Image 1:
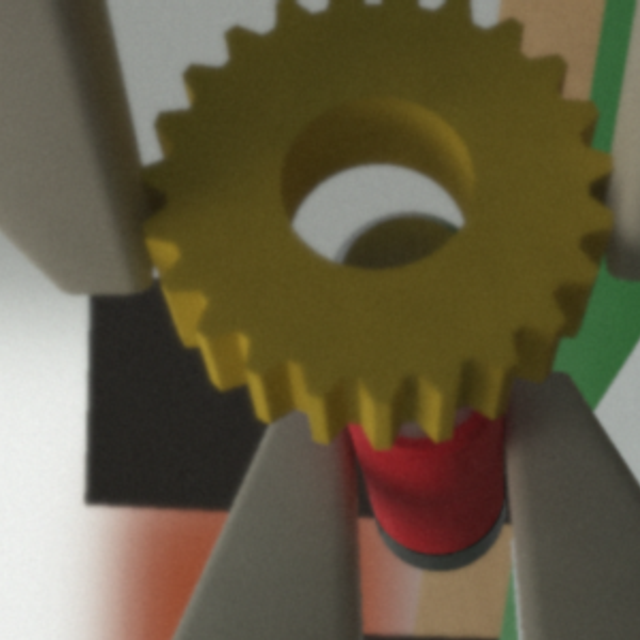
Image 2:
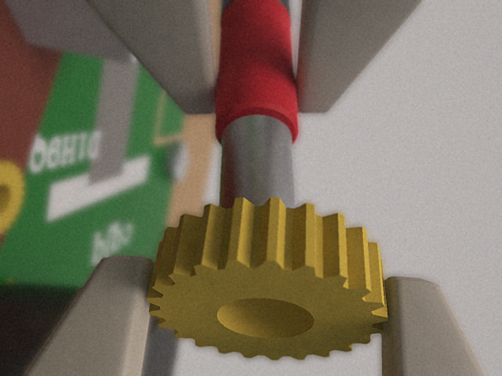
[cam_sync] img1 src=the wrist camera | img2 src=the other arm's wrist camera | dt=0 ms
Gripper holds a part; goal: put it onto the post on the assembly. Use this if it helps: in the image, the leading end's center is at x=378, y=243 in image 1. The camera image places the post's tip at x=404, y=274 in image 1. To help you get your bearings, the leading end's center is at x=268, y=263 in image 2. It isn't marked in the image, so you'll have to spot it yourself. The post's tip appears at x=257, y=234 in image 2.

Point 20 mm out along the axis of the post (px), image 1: x=379, y=105
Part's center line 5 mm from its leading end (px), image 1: x=377, y=205
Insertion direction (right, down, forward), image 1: [0.10, 0.30, 0.95]
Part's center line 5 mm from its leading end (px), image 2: x=266, y=298
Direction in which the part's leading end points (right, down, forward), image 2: [0.08, -0.79, 0.61]
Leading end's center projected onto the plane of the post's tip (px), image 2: x=268, y=235
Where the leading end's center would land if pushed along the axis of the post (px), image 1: x=383, y=274
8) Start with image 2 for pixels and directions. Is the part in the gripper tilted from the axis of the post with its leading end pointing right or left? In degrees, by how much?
4° right
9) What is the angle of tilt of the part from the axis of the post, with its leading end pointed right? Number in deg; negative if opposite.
4
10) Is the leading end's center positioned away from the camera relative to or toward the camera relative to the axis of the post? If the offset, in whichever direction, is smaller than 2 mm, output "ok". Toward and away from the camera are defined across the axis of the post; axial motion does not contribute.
ok
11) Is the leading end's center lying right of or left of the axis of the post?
Right
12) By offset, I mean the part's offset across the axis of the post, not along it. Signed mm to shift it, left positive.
1.5 mm
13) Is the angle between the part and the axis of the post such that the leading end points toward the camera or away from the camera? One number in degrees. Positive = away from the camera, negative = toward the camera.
1
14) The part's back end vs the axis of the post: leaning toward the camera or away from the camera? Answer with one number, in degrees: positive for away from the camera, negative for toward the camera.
-1
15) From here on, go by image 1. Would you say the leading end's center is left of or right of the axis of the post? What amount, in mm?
1.4 mm left
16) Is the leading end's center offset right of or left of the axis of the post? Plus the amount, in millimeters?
1.4 mm left
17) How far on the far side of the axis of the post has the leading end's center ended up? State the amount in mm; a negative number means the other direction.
0.3
